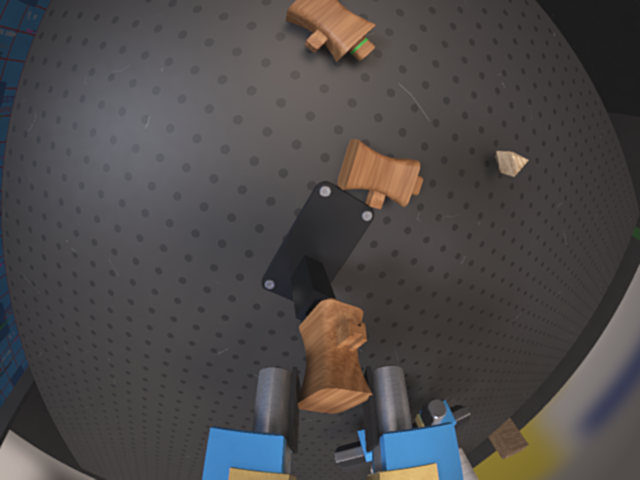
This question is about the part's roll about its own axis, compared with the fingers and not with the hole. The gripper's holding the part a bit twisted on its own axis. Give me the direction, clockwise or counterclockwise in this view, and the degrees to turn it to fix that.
Counterclockwise, 28°
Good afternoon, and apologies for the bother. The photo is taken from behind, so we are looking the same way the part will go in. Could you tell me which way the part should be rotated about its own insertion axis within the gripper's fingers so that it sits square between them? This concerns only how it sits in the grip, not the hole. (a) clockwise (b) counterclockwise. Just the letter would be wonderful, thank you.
b
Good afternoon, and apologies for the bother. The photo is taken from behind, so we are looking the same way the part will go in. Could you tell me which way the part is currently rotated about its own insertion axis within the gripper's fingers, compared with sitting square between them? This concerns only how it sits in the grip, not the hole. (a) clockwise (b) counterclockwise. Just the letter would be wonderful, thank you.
a
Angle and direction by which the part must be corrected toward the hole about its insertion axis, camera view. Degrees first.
5° clockwise
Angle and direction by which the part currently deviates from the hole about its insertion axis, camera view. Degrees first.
5° counterclockwise
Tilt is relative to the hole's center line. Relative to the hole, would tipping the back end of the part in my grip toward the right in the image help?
Yes
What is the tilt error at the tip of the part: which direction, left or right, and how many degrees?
Right, 13°
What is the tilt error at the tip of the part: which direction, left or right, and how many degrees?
Right, 13°
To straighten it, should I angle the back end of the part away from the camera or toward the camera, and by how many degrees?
Toward the camera, 14 degrees
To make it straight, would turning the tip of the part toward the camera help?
No
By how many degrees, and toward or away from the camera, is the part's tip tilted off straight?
14 degrees, toward the camera.
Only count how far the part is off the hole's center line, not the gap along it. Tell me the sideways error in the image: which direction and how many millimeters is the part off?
Right, 6.4 mm
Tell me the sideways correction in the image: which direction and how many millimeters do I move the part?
Left, 6.4 mm
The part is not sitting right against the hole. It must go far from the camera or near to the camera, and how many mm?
Far from the camera, by 6.8 mm.
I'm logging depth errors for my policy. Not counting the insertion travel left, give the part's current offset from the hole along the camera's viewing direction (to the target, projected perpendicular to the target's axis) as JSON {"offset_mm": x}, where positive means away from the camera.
{"offset_mm": -6.8}
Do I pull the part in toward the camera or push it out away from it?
Push it out away from the camera, 6.8 mm.
